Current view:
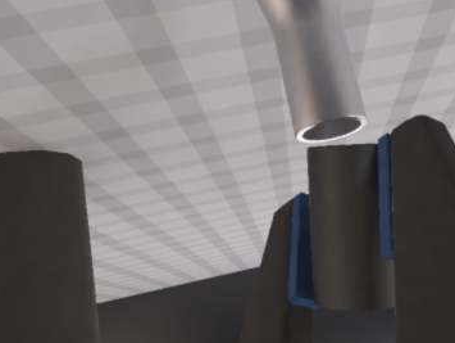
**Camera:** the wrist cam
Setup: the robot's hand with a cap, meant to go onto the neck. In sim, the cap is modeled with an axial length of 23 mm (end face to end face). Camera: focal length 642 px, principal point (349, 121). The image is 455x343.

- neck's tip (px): (331, 130)
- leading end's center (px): (356, 144)
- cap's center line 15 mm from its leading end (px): (361, 244)
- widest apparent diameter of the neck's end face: 74 px
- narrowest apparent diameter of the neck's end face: 21 px
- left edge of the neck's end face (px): (295, 138)
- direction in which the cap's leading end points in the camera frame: [-0.05, -1.00, 0.05]
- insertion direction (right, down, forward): [-0.23, -0.93, 0.29]
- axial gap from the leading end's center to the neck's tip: 4.3 mm
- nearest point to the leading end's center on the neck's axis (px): (337, 155)
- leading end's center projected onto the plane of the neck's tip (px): (350, 118)

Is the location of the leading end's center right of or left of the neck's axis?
right

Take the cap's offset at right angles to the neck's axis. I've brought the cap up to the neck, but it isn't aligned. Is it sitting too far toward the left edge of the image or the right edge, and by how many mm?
The right edge, 3.3 mm

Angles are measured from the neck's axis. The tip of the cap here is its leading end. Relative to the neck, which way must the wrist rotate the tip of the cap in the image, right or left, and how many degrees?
Left, 11 degrees

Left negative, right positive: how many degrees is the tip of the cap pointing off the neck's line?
11°

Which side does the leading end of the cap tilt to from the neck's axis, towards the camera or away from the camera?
towards

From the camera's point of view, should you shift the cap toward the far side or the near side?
The far side

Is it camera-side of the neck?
Yes.
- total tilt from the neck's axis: 18°
